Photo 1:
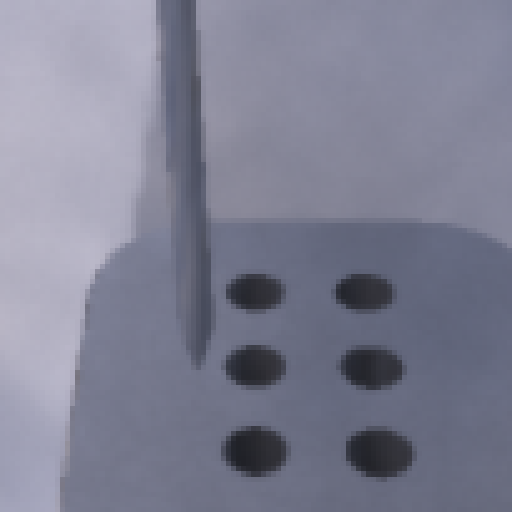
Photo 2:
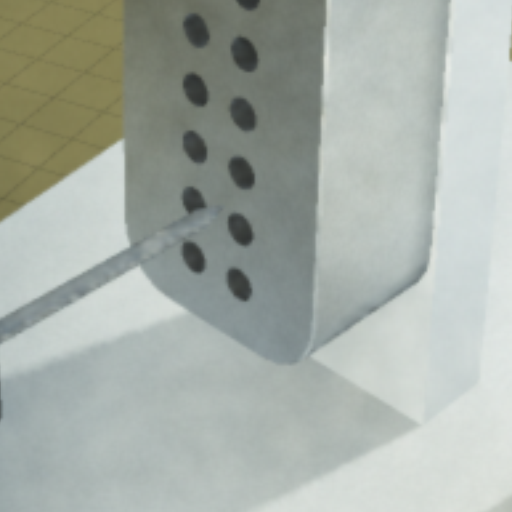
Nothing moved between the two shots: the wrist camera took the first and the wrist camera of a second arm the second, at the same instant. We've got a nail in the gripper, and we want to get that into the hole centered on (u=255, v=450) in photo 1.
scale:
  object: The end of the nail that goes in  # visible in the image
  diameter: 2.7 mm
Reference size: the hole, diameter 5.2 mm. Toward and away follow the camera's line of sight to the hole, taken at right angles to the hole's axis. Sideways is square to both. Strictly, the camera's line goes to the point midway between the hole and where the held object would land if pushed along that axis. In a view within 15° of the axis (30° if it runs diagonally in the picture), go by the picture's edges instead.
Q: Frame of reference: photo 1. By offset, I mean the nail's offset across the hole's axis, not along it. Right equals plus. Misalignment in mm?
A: -4 mm
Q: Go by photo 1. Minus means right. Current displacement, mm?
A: 4 mm
